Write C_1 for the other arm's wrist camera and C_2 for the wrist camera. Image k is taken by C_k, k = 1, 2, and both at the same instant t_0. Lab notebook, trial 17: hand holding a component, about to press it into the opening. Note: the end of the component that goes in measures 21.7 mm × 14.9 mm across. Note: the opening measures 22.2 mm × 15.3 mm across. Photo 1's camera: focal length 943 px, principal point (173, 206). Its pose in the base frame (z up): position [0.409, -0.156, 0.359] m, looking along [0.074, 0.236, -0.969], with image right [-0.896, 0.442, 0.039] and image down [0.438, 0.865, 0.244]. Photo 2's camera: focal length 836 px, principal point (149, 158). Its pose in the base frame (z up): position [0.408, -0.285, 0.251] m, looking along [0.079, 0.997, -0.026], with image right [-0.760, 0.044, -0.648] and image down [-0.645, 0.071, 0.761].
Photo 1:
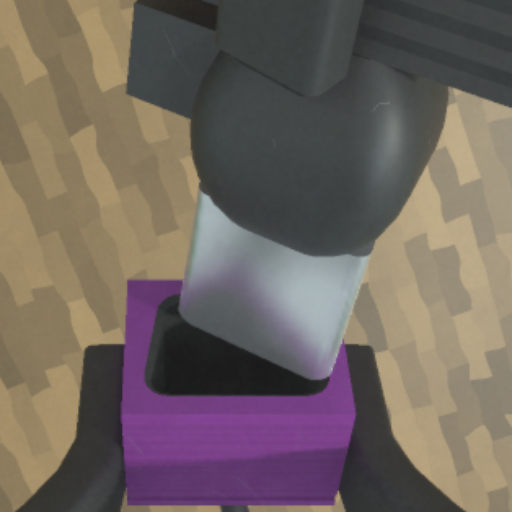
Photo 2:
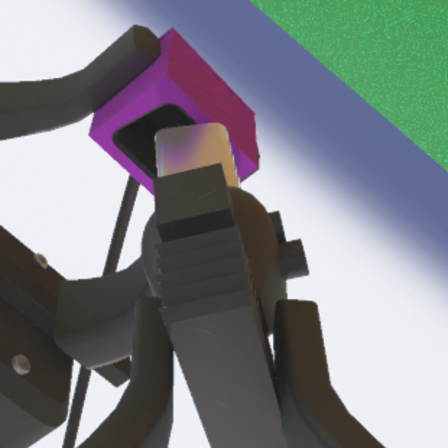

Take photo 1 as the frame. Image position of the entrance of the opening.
(234, 342)
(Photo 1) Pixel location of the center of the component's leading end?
(268, 317)
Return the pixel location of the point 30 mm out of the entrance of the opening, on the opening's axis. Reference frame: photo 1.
(246, 175)
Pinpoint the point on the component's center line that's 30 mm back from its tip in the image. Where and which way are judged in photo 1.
(314, 139)
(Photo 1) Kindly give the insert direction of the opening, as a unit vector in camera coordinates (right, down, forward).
[0.00, 0.72, 0.69]
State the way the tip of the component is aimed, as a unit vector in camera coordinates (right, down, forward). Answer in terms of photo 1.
[-0.11, 0.76, 0.64]
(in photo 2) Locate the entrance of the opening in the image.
(173, 151)
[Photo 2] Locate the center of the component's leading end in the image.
(198, 161)
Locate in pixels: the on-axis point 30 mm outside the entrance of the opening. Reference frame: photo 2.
(164, 241)
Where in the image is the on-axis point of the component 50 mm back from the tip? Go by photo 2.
(226, 341)
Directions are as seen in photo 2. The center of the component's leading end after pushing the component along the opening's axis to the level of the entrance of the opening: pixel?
(199, 157)
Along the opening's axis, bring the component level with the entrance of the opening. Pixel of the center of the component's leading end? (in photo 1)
(267, 323)
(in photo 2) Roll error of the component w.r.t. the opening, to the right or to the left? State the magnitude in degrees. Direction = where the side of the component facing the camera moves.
Right, 27.8°
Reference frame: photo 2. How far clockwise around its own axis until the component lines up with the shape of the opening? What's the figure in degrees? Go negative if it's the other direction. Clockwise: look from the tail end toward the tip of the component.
-27.8
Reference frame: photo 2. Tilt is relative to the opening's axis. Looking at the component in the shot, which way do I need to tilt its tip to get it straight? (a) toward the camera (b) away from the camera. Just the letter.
b
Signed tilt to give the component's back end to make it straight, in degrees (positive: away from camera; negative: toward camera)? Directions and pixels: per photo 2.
-2.0°
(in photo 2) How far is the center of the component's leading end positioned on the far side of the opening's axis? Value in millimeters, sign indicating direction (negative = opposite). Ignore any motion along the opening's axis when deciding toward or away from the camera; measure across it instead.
1.1
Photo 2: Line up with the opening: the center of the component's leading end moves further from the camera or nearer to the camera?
Nearer
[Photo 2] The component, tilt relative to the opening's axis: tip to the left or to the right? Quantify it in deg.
Left, 6.9°
